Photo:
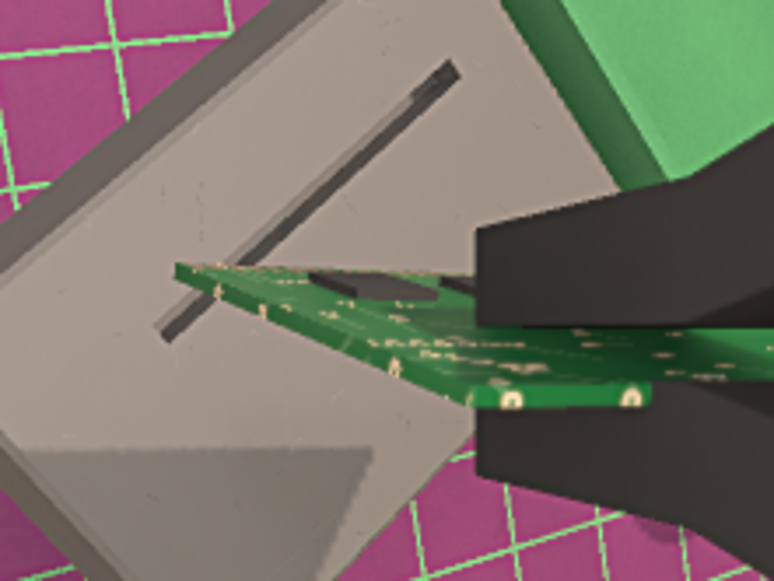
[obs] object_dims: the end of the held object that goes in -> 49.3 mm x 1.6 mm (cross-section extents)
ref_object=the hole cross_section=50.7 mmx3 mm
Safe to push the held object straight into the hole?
Not yet. Swing the held object's back end 7.6° up in the image and 2.1° away from the camera, pivoting on its leading end. Turn it 41.8° counterclockwise, as seen from its back end. Shift the held object 0.93 cm up in the image and 0.45 cm away from the camera. Then push it straight in.

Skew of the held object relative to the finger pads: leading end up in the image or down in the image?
up

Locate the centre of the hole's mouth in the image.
[315, 194]

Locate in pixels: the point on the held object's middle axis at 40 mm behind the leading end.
[624, 351]

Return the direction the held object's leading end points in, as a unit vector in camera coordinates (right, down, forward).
[-0.55, -0.19, 0.81]

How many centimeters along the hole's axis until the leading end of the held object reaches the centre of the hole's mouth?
2.86 cm

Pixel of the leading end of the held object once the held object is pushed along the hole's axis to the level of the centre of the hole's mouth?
[282, 273]
